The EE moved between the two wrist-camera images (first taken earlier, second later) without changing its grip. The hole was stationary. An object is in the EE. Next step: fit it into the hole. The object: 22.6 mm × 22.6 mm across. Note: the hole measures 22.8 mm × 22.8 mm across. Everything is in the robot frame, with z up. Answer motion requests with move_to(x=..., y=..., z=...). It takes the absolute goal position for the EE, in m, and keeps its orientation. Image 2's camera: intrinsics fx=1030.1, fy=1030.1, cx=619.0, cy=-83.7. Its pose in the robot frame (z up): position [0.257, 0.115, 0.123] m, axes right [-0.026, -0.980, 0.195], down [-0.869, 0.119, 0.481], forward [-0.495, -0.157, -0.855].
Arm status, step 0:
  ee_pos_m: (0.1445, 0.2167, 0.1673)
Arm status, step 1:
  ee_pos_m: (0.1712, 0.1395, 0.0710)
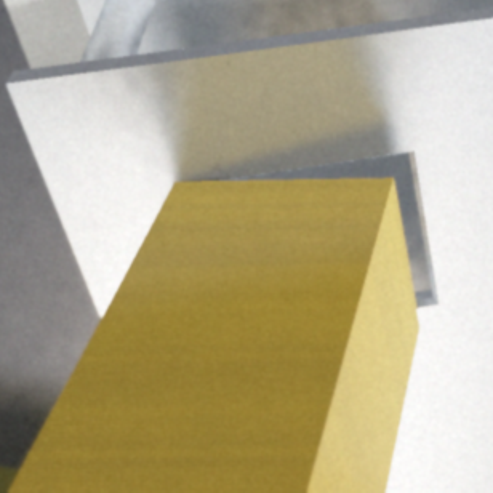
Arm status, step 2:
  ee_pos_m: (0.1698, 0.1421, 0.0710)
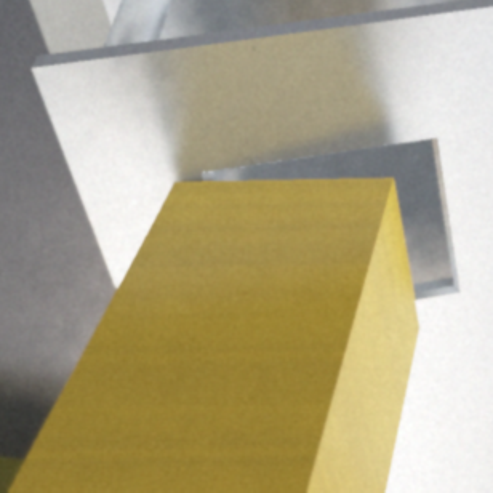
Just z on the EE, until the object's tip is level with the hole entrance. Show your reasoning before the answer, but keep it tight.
Now at (0.1698, 0.1421, 0.0710)
Move by (0.0000, 0.0000, -0.0025)
x: 0.1698 + 0.0000 = 0.1698
y: 0.1421 + 0.0000 = 0.1421
z: 0.0710 - 0.0025 = 0.0685
Answer: move_to(x=0.1698, y=0.1421, z=0.0685)

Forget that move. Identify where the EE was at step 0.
(0.1445, 0.2167, 0.1673)

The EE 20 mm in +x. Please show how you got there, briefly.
Now at (0.1698, 0.1421, 0.0710)
Move by (0.0200, 0.0000, 0.0000)
x: 0.1698 + 0.0200 = 0.1898
y: 0.1421 + 0.0000 = 0.1421
z: 0.0710 + 0.0000 = 0.0710
Answer: move_to(x=0.1898, y=0.1421, z=0.0710)
